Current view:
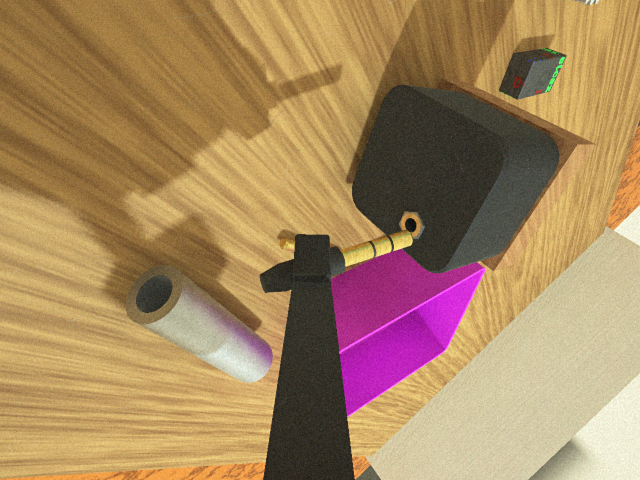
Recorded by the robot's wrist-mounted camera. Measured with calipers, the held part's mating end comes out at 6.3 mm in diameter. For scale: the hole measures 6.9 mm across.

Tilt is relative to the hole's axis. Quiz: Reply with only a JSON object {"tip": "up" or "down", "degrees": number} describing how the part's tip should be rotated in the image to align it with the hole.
{"tip": "down", "degrees": 5.2}
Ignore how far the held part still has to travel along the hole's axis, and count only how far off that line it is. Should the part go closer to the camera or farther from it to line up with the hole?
Farther
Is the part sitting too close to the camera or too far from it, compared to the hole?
Too close
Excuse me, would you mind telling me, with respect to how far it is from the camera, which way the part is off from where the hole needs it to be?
Too near the camera
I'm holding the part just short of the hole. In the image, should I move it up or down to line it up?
up
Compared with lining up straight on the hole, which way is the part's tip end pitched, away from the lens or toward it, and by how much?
Toward the lens, 18.6°
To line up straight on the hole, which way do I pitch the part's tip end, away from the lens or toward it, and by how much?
Away from the lens, 18.6°
